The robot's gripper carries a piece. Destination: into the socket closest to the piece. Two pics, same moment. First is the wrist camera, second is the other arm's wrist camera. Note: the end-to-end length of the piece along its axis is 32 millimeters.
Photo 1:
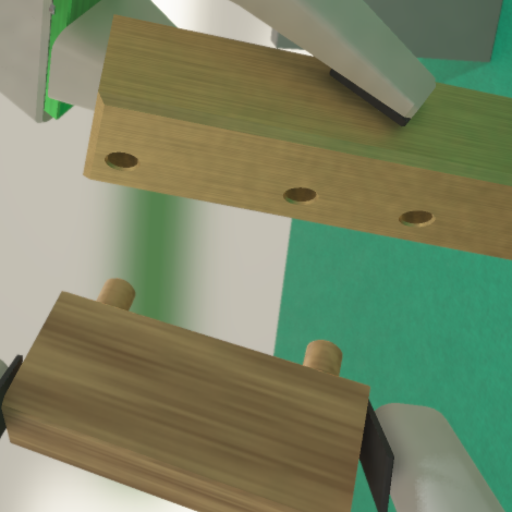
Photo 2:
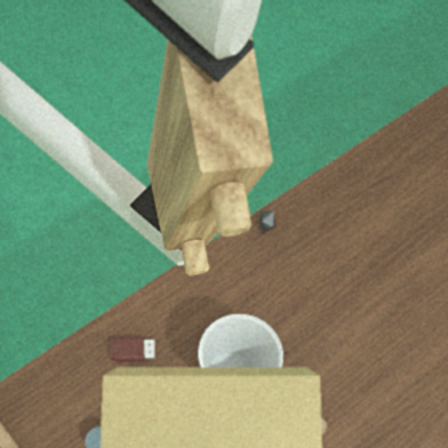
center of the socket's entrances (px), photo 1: (212,179)
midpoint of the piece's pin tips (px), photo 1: (220,316)
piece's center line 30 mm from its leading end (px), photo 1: (167,470)
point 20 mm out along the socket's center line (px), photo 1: (204,265)
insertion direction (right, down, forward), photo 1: [0.12, -0.83, 0.55]
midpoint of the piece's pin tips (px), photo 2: (213,256)
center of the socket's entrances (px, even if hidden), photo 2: (237,393)
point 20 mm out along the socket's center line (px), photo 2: (237,302)
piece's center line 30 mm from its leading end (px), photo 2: (186,116)
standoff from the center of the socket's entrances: 31.9 mm
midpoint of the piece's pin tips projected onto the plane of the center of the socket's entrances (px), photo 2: (212,395)
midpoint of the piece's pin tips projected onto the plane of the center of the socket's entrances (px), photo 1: (231,169)
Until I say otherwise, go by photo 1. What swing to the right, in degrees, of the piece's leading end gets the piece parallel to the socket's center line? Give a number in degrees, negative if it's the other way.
-13
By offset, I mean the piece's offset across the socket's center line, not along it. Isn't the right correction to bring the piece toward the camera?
No
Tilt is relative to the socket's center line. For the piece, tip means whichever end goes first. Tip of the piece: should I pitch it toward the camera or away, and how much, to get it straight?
Toward, 14°
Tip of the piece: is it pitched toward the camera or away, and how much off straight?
Away, 14°
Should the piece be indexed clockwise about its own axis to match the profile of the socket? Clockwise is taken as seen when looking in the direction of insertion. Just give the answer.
yes
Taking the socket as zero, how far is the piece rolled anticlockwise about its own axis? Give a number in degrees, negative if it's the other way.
12
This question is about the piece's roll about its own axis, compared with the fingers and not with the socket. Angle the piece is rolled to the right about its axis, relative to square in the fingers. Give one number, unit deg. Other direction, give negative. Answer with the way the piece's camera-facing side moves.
-1
